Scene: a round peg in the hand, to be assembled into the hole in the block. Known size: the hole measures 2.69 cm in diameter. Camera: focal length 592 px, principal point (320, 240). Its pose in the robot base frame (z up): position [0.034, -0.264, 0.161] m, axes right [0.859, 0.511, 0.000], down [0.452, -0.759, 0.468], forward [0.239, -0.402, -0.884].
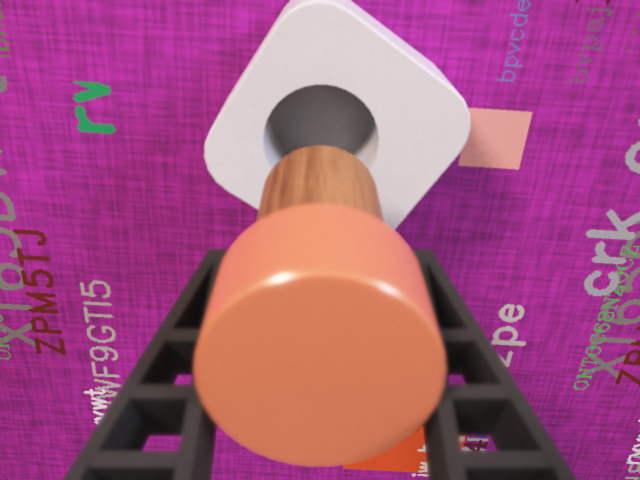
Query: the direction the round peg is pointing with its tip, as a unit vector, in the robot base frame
[0.00, 0.00, -1.00]

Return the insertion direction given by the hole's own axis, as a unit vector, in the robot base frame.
[0.00, 0.00, -1.00]

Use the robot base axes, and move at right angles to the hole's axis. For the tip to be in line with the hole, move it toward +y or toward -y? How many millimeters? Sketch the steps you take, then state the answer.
Move to the right ≈ 0.2 mm, along [0.86, 0.51, 0.00]
Move away from the viewer ≈ -6.2 mm, along [0.51, -0.86, 0.00]
y: 0.2 × 0.51 + -6.2 × -0.86 = 5.4 mm
=> +y, 5.4 mm

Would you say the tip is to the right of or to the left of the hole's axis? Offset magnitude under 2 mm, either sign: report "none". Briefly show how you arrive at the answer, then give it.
Tip at (319, 197), hole at (320, 142)
Gap along the axis ≈ 17.5 mm
Pushed straight in, it lands at (319, 167)
Its miss has a component of 1.0 px to the left
Scale that way ≈ 4.26 px/mm
Offset = 1.0 / 4.26 = 0.2 mm
=> none

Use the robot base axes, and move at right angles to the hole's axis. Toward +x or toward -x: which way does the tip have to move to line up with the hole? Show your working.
Move to the right ≈ 0.2 mm, along [0.86, 0.51, 0.00]
Move away from the viewer ≈ -6.2 mm, along [0.51, -0.86, 0.00]
x: 0.2 × 0.86 + -6.2 × 0.51 = -3.0 mm
=> -x

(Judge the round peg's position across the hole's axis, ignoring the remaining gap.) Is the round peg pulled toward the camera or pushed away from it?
pushed

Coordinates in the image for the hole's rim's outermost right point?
(378, 142)

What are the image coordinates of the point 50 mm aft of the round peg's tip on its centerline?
(319, 346)

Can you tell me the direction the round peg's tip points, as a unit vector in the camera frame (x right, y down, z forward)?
[0.00, -0.47, 0.88]

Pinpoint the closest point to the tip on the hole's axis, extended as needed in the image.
(321, 169)
